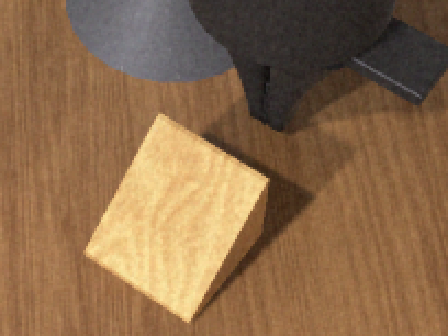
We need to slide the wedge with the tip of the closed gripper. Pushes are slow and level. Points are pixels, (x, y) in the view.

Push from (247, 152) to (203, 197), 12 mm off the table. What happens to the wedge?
It slides along with almost no turn.
